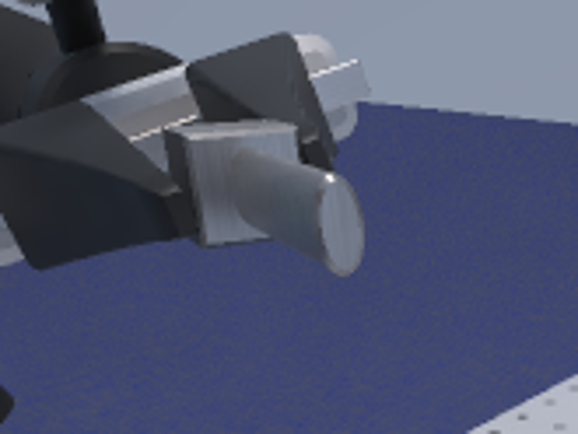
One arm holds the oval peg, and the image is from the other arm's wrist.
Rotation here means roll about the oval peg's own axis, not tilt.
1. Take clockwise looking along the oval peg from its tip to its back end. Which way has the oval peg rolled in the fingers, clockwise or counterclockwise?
clockwise

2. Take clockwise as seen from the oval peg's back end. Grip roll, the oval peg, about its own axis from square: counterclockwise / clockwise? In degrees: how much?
counterclockwise, 14.8°

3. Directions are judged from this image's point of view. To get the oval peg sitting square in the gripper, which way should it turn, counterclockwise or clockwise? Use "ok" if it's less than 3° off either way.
counterclockwise
